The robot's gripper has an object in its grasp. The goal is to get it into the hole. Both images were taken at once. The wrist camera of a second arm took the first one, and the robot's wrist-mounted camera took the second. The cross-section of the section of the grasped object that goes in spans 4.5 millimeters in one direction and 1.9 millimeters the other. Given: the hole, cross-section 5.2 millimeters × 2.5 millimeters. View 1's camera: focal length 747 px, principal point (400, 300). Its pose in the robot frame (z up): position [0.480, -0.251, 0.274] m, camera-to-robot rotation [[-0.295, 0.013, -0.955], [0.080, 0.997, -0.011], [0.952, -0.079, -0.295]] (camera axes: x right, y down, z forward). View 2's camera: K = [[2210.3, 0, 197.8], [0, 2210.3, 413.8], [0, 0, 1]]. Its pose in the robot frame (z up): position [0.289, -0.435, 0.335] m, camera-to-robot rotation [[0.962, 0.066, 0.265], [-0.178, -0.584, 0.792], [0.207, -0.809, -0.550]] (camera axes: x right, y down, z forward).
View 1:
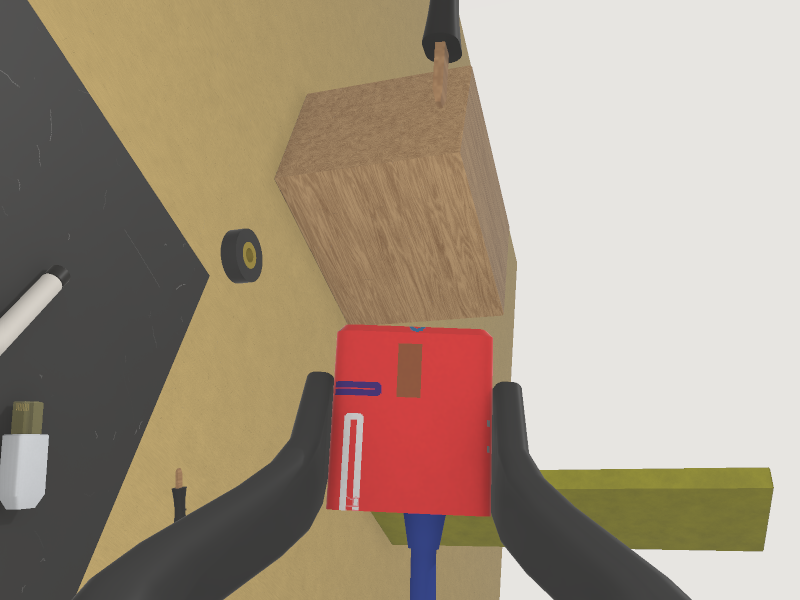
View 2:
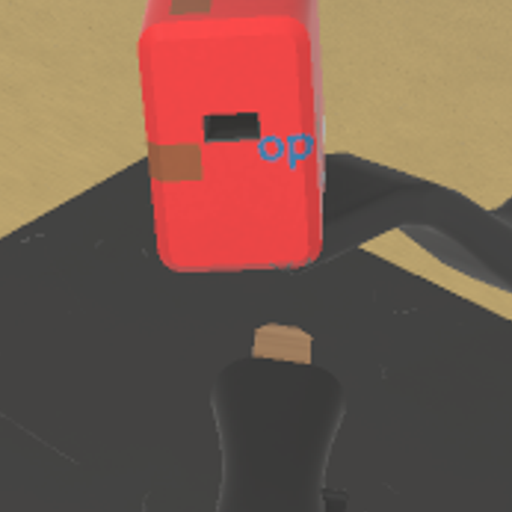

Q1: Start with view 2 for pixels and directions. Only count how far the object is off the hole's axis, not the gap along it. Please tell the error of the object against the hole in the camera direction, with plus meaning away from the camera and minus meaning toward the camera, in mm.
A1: -1 mm
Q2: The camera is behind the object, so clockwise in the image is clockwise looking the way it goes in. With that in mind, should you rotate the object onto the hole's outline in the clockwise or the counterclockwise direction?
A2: Rotate it in the counterclockwise direction.
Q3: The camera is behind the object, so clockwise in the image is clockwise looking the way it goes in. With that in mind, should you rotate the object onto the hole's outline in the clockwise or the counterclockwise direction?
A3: Rotate it in the counterclockwise direction.
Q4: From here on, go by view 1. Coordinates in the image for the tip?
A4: (438, 104)
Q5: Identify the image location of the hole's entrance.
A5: (430, 334)
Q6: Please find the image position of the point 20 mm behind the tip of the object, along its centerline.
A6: (444, 11)
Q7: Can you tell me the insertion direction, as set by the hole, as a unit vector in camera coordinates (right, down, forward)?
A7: [-0.04, 0.97, -0.24]
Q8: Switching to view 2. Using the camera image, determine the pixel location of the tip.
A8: (283, 331)
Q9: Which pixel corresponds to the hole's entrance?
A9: (231, 127)
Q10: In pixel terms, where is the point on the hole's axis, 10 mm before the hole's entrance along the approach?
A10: (226, 169)
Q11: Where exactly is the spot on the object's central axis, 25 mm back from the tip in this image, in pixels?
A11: (272, 489)
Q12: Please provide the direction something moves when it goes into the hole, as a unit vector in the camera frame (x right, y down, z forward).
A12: [0.06, -0.51, 0.86]
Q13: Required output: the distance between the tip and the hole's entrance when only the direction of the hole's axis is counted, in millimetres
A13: 43 mm
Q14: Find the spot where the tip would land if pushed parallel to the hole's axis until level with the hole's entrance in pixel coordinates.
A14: (294, 124)
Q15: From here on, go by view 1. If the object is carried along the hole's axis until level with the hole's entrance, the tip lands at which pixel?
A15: (431, 328)
